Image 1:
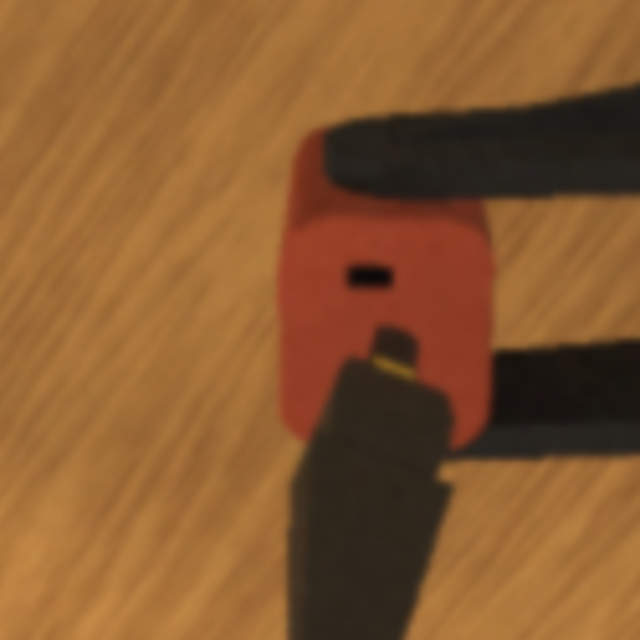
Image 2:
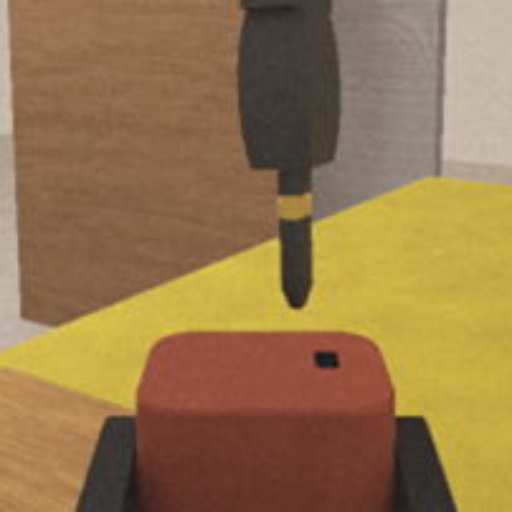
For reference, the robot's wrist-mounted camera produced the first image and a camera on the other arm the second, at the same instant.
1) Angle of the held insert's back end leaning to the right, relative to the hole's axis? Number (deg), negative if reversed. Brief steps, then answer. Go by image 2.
Tip at (298, 307)
30 mm back along its center line: (289, 37)
If it were straight, that would be at (299, 37)
The difference has a component of 10.7 px to the left
At about 9.22 px/mm, that's 10.7 / 9.22 = 1.2 mm
Its back end leans asin(1.2 / 30) = 2° that way, so its tip points to the right
Answer: -2
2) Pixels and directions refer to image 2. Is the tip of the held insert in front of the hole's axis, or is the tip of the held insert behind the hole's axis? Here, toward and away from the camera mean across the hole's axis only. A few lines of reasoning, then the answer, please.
Image 2: tip at (298, 307), hole at (326, 359)
Image 1: tip at (397, 332), hole at (369, 276)
Let g be the gap along the axis, d the offset away from image 2's camera, and s the offset to the right in image 2
s ≈ -3.3 mm
In image 2 it looks 5.6 mm out along the axis: 0.93 g + 0.37 d + 0.01 s = 5.6
In image 1 it looks 2.9 mm across the axis (right is positive): -1.0 d + 0.07 s = 2.9
Solving: g = 7.3 mm, d = -3.1 mm
Answer: In front
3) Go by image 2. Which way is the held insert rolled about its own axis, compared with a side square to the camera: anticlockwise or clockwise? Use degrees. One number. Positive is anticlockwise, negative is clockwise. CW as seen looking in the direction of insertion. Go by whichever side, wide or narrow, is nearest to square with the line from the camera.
-19
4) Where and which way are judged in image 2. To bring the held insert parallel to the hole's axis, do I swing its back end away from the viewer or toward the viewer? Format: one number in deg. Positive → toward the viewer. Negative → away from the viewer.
4
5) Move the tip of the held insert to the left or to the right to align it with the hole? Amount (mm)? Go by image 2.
Right, 3.3 mm
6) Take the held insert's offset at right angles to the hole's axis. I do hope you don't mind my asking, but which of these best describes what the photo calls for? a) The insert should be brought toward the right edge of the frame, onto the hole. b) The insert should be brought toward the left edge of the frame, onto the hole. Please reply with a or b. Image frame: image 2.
a
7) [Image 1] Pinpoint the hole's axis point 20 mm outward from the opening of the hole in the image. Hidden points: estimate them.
(369, 348)
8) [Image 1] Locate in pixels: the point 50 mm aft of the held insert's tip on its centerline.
(354, 589)
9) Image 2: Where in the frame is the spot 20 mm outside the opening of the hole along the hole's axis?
(328, 190)
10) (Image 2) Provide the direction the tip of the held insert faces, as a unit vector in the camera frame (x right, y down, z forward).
[0.03, 1.00, 0.06]
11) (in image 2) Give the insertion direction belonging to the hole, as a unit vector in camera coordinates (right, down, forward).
[0.00, 0.99, 0.14]
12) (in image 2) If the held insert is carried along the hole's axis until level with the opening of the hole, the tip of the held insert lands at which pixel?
(297, 369)
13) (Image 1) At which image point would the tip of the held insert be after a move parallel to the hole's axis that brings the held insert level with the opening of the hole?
(396, 306)
